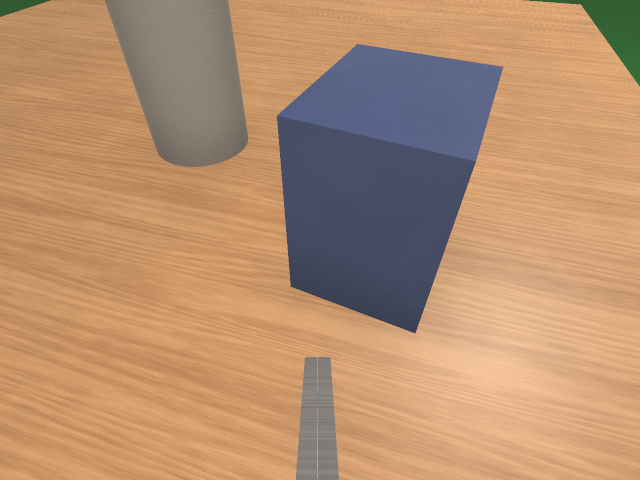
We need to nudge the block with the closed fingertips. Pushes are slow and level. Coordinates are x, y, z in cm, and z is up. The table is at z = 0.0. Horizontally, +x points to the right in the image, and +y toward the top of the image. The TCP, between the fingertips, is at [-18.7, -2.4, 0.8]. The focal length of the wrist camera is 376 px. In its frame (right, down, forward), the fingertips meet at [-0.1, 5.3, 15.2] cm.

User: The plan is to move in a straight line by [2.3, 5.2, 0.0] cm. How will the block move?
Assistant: It slides along with almost no turn.

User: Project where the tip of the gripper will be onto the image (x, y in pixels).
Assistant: [363, 271]
